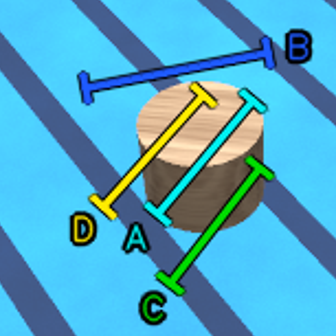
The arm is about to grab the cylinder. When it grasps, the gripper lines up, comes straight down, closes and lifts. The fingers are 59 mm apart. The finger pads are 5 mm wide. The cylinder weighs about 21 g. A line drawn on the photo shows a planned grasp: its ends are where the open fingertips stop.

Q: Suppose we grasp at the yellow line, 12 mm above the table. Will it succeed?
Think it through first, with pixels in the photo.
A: Open fingertips: (103, 206) and (203, 95)
Way in: clear.
The fingers overlap it by 18 mm from their tips.
They meet a corner or a slope.
That's too steep for friction to hold.
Answer: No
